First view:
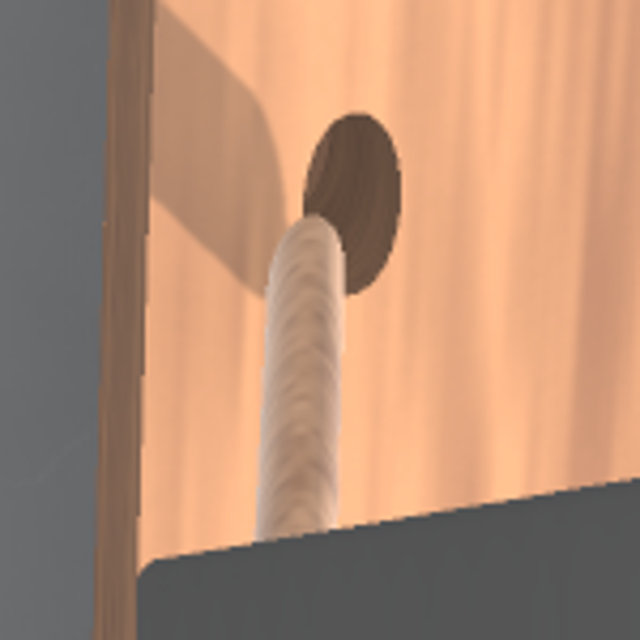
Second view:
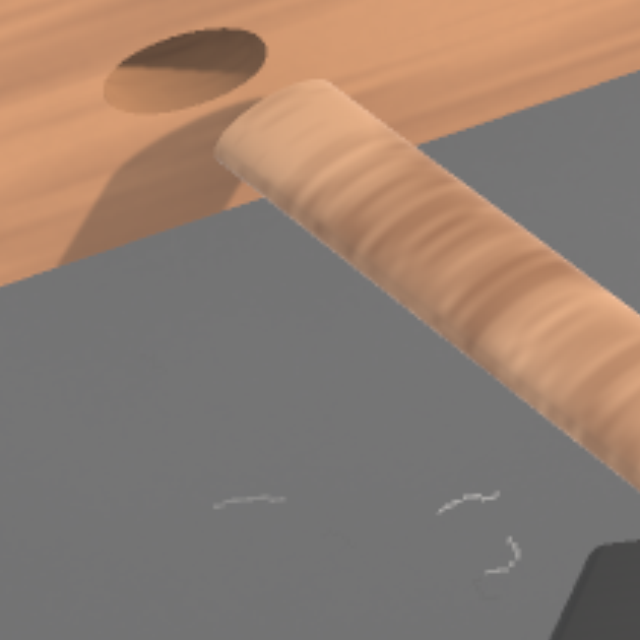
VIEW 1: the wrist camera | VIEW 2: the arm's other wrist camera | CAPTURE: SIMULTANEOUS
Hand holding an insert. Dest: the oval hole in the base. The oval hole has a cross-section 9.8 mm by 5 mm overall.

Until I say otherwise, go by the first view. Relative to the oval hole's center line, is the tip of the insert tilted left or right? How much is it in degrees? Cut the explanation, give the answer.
5 degrees right
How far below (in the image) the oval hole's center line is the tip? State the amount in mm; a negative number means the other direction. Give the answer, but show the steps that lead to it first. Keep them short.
Tip at (305, 285), oval hole at (351, 204)
Gap along the axis ≈ 3.8 mm
Pushed straight in, it lands at (296, 273)
Its miss has a component of 70.9 px down in the image
Scale that way ≈ 18.83 px/mm
Offset = 70.9 / 18.83 = 3.8 mm
Final answer: 3.8
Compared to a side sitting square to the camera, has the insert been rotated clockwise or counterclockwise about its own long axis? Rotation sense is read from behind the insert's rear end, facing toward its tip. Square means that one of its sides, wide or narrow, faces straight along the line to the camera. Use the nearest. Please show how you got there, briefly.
Across its tip, its midline runs from (268, 285) to (343, 286)
Square to the camera, that would run from (267, 286) to (343, 284)
So it's rolled about 3° clockwise
Final answer: clockwise
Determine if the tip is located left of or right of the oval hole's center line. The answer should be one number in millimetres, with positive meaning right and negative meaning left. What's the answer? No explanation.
-2.3
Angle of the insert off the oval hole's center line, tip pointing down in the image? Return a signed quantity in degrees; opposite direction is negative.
-21
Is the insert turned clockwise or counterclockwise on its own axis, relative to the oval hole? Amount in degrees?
1 degree clockwise
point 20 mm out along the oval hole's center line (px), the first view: (409, 270)
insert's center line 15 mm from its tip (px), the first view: (299, 442)
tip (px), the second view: (274, 121)
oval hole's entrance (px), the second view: (185, 71)
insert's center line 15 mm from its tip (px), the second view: (435, 244)
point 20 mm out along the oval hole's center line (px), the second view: (272, 261)
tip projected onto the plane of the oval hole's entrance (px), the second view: (257, 87)
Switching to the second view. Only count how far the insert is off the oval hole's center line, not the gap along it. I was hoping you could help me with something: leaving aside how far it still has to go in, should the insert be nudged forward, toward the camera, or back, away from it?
forward
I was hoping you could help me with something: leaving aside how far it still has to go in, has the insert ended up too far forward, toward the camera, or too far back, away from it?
back
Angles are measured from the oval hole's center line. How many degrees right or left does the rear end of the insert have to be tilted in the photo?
20° left.
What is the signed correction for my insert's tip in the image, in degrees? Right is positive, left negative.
20°
